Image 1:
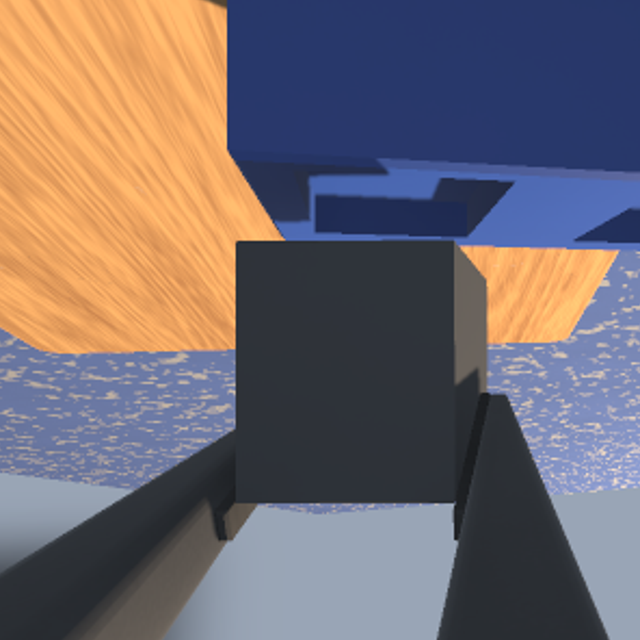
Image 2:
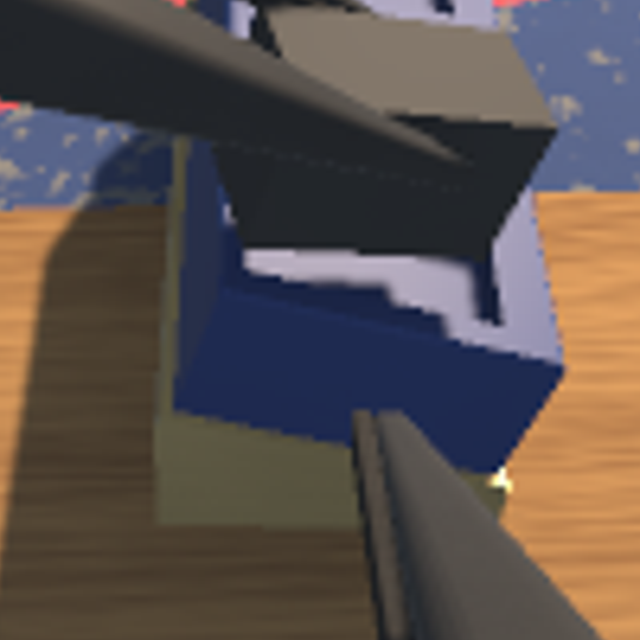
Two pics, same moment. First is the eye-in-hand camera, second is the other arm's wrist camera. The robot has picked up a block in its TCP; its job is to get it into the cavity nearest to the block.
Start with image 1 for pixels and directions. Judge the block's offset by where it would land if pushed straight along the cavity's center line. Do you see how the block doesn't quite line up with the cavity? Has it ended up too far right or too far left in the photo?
It's ended up too far left.
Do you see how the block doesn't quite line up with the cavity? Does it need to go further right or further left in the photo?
It needs to go further right.
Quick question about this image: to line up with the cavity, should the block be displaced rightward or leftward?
It should be displaced rightward.
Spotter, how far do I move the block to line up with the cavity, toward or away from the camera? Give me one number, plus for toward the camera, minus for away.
-9.7 mm
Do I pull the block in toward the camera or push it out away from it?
Push it out away from the camera, 9.7 mm.
